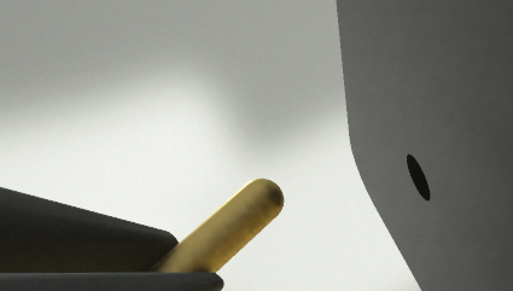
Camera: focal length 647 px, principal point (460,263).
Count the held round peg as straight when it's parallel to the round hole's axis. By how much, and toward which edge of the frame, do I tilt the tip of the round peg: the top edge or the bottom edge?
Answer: 19° toward the bottom edge

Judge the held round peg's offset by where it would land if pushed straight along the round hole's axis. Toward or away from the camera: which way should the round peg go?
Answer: Toward the camera

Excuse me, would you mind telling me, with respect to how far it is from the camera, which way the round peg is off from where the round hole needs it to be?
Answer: Too far from the camera

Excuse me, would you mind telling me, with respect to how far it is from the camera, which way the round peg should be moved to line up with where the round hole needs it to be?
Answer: Nearer the camera

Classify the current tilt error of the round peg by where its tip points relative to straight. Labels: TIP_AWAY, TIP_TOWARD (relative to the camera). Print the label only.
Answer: TIP_AWAY

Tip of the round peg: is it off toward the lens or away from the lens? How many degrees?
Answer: Away from the lens, 9°

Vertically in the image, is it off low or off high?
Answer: High

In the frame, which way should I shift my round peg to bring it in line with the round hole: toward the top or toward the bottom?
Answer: bottom
